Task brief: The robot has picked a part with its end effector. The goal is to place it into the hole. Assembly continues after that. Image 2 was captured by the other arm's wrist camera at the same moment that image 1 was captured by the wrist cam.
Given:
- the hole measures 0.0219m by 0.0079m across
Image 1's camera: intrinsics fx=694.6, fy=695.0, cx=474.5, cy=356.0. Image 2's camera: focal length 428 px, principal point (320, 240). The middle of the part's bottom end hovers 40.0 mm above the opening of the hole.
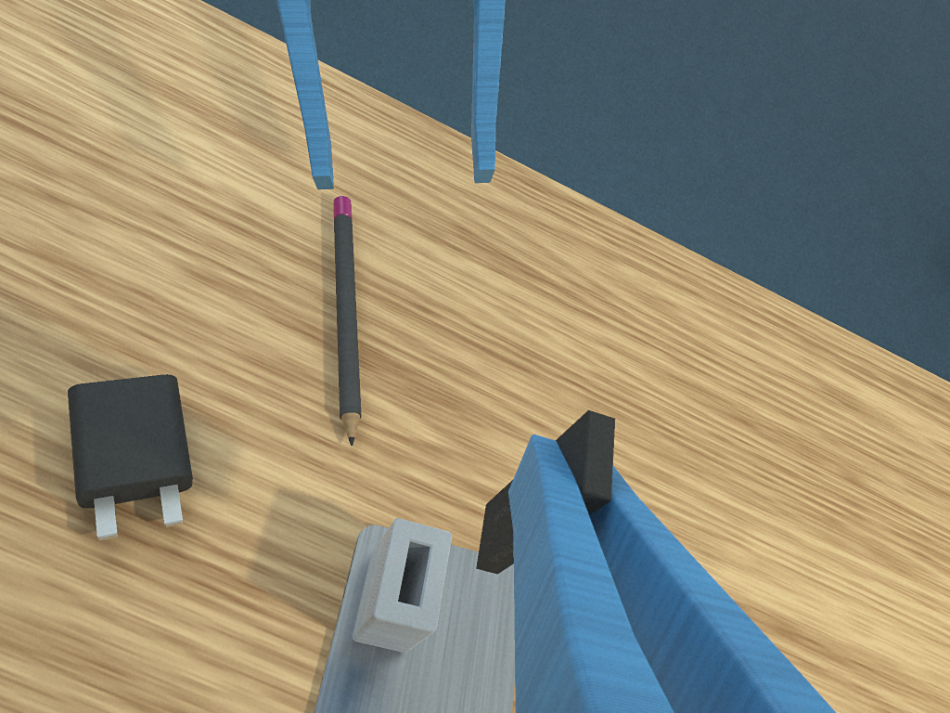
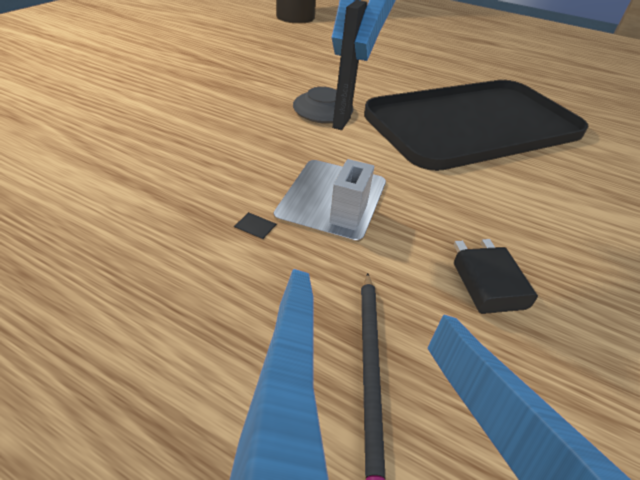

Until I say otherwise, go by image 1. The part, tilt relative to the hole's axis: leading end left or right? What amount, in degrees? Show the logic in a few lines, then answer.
Leading end at (491, 538)
50 mm back along its center line: (556, 487)
If it were straight, that would be at (558, 478)
The difference has a component of 1.8 px left
At about 3.54 px/mm, that's 1.8 / 3.54 = 0.5 mm
Its rear end leans asin(0.5 / 50) = 1° that way, so its leading end points right
Answer: 1° right
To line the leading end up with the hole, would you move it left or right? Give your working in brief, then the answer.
Leading end at (491, 538), hole at (415, 572)
Gap along the axis ≈ 40.0 mm
Pushed straight in, it lands at (452, 573)
Its miss has a component of 37.8 px right
Scale that way ≈ 2.68 px/mm
Offset = 37.8 / 2.68 = 14.1 mm
Answer: Left
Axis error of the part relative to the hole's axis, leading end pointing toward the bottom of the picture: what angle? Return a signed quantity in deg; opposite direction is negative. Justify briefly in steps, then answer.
Leading end at (491, 538)
50 mm back along its center line: (556, 487)
If it were straight, that would be at (558, 478)
The difference has a component of 9.3 px toward the bottom of the picture
At about 3.6 px/mm, that's 9.3 / 3.6 = 2.6 mm
Its rear end leans asin(2.6 / 50) = 3° that way, so its leading end points toward the top of the picture
Answer: -3
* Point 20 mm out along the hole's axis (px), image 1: (430, 556)
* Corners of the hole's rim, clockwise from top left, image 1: (410, 540), (430, 546), (419, 606), (398, 601)
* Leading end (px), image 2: (341, 123)
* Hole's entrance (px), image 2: (354, 174)
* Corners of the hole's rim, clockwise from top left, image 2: (353, 165), (363, 167), (355, 183), (345, 180)
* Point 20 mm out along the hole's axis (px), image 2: (358, 151)
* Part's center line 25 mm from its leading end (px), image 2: (346, 87)
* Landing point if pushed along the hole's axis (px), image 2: (336, 171)
